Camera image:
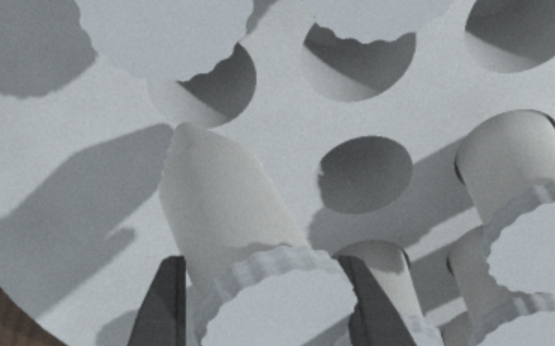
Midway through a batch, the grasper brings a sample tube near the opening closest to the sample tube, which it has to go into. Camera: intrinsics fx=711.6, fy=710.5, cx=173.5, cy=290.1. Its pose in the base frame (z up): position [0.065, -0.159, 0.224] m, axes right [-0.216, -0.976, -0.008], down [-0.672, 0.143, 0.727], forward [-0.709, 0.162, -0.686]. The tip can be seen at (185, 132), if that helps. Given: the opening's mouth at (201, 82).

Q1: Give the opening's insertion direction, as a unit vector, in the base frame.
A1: [0.00, 0.00, -1.00]
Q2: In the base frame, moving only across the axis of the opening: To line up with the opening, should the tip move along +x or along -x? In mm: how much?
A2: +x, 9.2 mm
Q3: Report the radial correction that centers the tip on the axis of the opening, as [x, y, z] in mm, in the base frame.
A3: [9.2, -6.3, 0.0]
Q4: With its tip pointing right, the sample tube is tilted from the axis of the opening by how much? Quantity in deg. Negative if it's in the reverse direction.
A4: -15.3
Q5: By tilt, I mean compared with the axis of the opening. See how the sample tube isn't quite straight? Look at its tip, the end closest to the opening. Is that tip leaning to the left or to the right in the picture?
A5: Left
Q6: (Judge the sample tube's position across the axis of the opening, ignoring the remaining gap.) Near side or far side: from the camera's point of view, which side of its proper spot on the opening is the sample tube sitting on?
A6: Far side
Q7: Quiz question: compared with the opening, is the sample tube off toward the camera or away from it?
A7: Away from it
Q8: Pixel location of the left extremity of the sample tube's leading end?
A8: (173, 134)
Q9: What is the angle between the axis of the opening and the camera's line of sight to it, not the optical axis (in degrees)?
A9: 30.4°
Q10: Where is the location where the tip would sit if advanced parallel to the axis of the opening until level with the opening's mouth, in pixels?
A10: (185, 116)
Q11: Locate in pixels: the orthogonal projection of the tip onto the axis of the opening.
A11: (202, 98)
